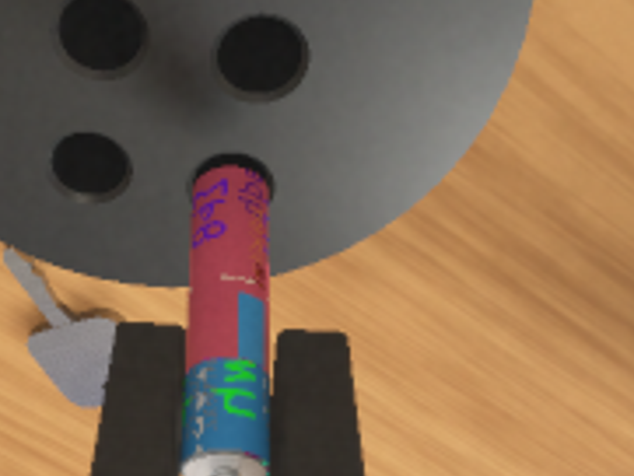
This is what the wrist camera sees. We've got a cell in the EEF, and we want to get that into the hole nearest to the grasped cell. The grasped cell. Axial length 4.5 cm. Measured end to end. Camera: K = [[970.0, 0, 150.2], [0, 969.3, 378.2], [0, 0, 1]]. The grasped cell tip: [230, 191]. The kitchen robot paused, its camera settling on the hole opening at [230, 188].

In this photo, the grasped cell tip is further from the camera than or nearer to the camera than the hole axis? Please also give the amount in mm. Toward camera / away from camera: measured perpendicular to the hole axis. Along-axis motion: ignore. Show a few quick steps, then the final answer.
Leading end at [230, 191], hole at [230, 188]
Gap along the axis ≈ 10.1 mm
Pushed straight in, it lands at [231, 148]
Its miss has a component of 39.8 px nearer to the camera
Scale that way ≈ 5.53 px/mm
Offset = 39.8 / 5.53 = 7.2 mm
Answer: Nearer, 7.2 mm

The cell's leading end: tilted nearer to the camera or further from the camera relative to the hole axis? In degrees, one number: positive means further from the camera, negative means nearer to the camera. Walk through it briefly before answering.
If it were straight, the cell would be seen about 37° from end-on
It's seen about 47° from end-on
Its tail end leans 47 - 37 = 10° further from the camera, so its leading end points nearer to the camera
Answer: -10

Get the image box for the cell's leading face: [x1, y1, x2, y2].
[194, 165, 266, 215]

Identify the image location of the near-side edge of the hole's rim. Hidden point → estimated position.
[231, 157]

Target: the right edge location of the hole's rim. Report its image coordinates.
[268, 189]

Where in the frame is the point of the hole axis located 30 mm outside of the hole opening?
[226, 328]

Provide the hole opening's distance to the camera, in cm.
15.1 cm

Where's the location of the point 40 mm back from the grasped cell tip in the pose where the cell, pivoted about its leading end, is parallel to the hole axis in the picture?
[224, 411]
